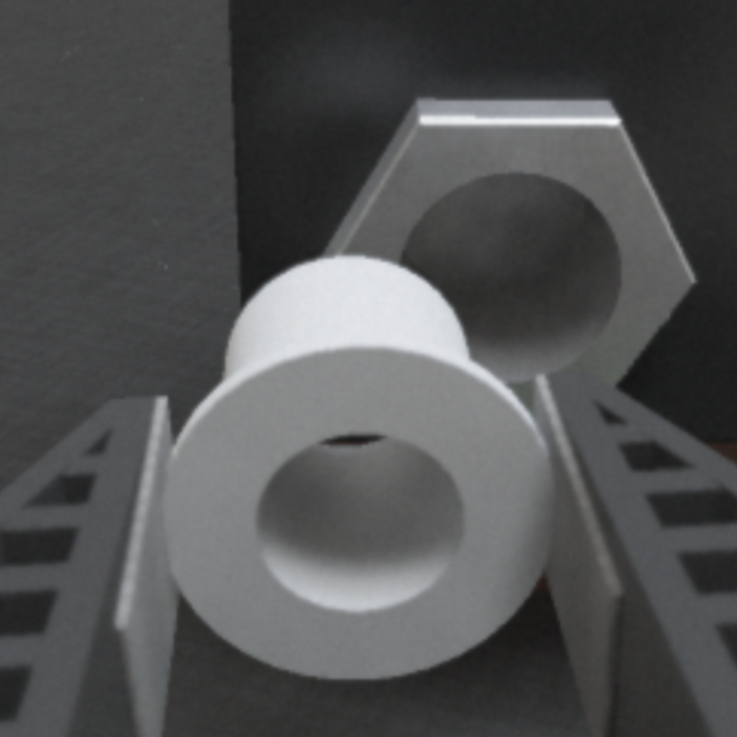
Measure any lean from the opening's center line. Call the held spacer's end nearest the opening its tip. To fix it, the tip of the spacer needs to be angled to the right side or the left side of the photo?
It needs to be angled to the right side.
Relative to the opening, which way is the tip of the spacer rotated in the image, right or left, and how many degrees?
Left, 2.2 degrees
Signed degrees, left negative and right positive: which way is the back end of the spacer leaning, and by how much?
+2.2°
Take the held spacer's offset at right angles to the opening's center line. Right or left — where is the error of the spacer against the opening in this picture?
Left
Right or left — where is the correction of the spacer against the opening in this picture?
Right
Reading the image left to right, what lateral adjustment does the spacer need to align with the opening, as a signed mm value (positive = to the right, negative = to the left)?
+16.5 mm
